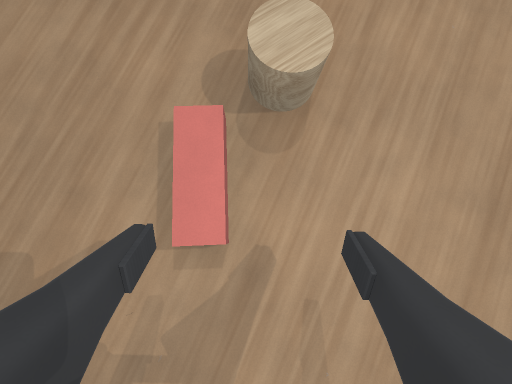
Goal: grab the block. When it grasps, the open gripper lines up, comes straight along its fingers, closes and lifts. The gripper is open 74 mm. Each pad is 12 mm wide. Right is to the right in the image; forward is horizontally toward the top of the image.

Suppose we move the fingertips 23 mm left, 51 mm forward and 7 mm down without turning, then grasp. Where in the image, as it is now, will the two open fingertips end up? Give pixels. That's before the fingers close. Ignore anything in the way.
(117, 119) and (281, 126)

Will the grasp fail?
Yes.

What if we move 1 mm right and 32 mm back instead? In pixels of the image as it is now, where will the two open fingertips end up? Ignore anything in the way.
(153, 323) and (351, 328)

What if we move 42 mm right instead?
(263, 235) and (448, 241)

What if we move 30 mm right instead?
(232, 235) and (418, 241)

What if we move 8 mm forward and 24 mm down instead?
(174, 219) and (324, 224)
